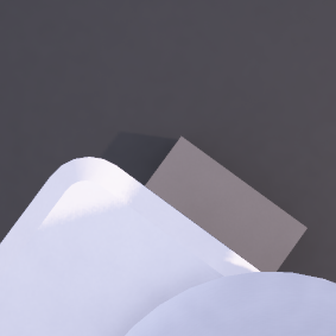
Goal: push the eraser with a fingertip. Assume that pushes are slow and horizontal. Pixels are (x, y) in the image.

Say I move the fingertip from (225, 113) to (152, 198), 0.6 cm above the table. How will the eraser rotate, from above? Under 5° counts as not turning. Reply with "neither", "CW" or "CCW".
CCW
